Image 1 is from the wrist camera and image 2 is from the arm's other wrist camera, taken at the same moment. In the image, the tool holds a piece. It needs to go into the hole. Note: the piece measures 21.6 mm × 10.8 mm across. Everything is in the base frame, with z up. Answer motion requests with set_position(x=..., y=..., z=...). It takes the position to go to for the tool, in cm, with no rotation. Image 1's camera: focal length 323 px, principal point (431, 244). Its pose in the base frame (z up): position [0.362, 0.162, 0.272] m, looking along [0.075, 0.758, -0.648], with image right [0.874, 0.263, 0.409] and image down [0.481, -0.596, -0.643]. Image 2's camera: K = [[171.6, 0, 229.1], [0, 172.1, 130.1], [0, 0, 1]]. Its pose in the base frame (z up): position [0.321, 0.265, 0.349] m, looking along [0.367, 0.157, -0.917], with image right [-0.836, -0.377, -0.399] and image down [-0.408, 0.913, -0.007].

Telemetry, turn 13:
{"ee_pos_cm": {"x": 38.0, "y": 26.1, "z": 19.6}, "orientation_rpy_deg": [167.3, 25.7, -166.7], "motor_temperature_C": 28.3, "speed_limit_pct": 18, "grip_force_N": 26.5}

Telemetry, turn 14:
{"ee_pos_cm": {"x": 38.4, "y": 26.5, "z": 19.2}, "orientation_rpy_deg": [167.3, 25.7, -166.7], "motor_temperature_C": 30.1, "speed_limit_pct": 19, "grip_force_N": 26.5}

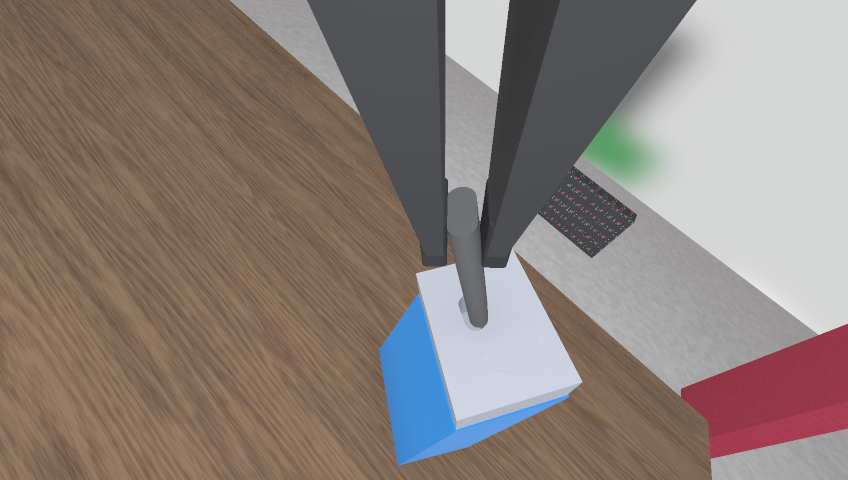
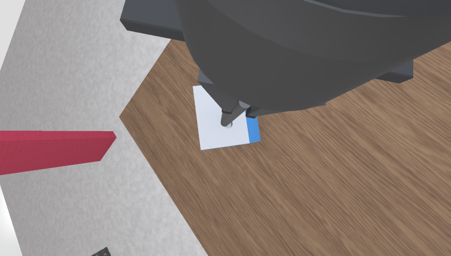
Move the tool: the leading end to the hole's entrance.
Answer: set_position(x=38.2, y=26.5, z=18.7)
